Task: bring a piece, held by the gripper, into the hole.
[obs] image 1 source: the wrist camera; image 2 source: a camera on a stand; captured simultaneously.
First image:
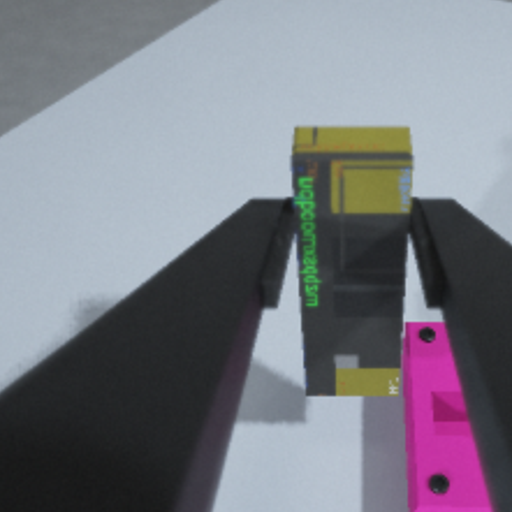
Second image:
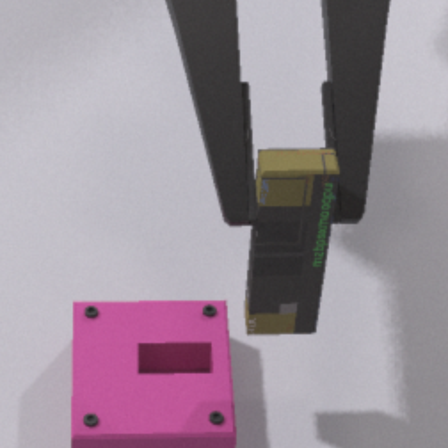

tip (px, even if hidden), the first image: [352, 379]
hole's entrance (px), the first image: [480, 413]
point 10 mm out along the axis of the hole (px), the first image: [485, 387]
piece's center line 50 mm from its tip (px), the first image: [352, 204]
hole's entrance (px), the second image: [175, 358]
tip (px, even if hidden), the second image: [279, 323]
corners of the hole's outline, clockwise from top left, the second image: [137, 343], [211, 342], [213, 373], [138, 374]
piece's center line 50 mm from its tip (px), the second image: [294, 198]
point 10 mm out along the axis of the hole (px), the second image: [176, 335]
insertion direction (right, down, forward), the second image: [-0.05, 0.64, 0.77]
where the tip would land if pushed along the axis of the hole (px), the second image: [275, 353]
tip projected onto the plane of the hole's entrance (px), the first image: [352, 415]
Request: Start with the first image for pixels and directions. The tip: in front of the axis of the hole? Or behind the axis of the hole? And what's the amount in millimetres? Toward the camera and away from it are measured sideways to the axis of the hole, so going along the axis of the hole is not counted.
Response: in front, 5.0 mm
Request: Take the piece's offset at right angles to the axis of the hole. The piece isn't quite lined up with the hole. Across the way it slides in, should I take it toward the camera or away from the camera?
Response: away
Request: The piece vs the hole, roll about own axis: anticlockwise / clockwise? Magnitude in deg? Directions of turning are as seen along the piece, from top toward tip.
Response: anticlockwise, 1°
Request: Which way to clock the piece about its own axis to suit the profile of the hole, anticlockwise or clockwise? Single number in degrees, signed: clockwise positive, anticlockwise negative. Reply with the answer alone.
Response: 1
